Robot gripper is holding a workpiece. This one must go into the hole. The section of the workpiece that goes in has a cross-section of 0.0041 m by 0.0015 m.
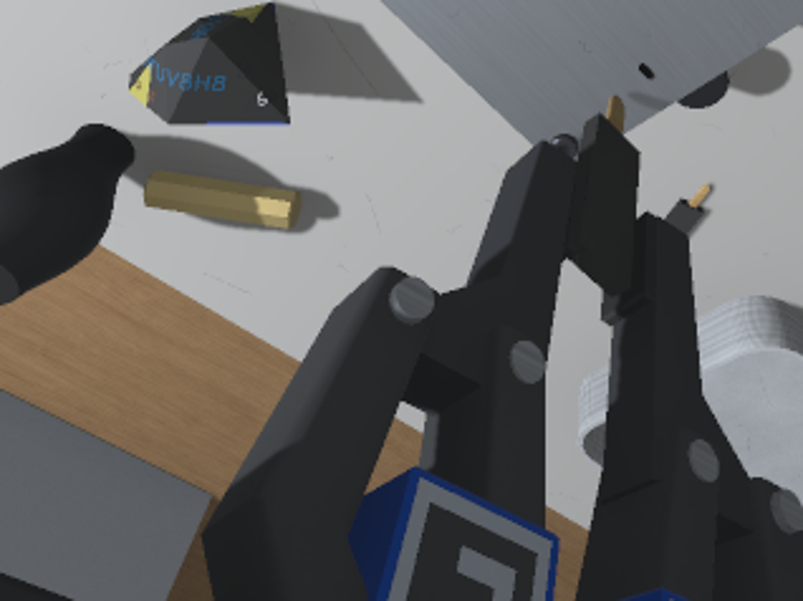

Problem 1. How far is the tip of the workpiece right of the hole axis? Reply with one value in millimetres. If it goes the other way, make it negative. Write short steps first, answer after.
Tip at x=618, y=98, hole at x=646, y=71
Gap along the axis ≈ 2.2 mm
Pushed straight in, it lands at x=617, y=92
Its miss has a component of 30.2 px left
Scale that way ≈ 5.05 px/mm
Offset = 30.2 / 5.05 = 6.0 mm
So: -6.0

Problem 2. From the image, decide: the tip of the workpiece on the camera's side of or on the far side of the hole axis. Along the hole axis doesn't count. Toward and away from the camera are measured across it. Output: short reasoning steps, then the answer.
Tip at x=618, y=98, hole at x=646, y=71
Gap along the axis ≈ 2.2 mm
Pushed straight in, it lands at x=617, y=92
Its miss has a component of 19.0 px away from the camera
Scale that way ≈ 4.2 px/mm
Offset = 19.0 / 4.2 = 4.5 mm
So: Far side

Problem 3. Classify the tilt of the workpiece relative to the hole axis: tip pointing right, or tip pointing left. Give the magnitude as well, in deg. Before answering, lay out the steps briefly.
Tip at x=618, y=98
30 mm back along its center line: x=604, y=200
If it were straight, that would be at x=621, y=203
The difference has a component of 16.6 px left
At about 6.15 px/mm, that's 16.6 / 6.15 = 2.7 mm
Its rear end leans asin(2.7 / 30) = 5° that way, so its tip points right
So: Right, 5°

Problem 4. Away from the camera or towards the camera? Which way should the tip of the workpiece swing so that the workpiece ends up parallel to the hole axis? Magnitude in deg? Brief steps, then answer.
If it were straight, the workpiece would be seen about 35° from end-on
It's seen about 34° from end-on
Its rear end leans 35 - 34 = 1° towards the camera, so its tip points away from the camera
So: Towards, 1°

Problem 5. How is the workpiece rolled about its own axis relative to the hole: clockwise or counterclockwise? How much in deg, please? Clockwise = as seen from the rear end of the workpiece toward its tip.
Can't tell exactly from this view: somewhere between 11° clockwise and 22° counterclockwise. I'd look again from closer, or from another side.

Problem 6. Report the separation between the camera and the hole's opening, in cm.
14.6 cm
